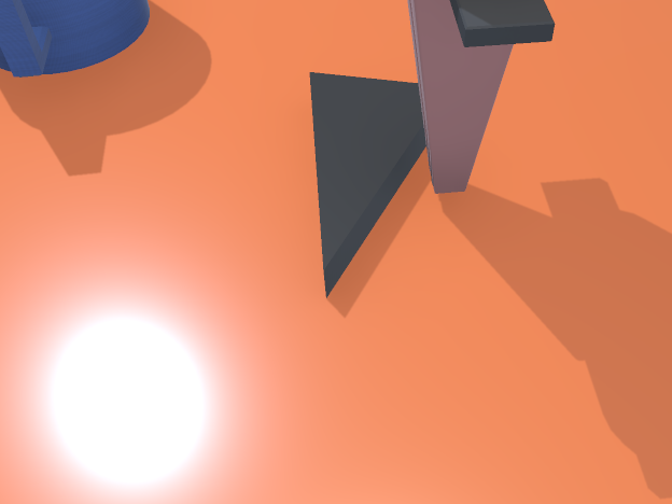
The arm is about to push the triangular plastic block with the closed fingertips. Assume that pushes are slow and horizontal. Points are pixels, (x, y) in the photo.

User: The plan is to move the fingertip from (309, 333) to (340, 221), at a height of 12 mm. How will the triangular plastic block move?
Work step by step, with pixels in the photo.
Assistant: In the photo, it goes mostly up.
The center of mass is at (363, 147). Projected to the push's height, it's at (363, 141).
The push's line passes through the center of mass.
Pushing up, through the center of mass, slides it with almost no turn.
Answer: It slides along with almost no turn.
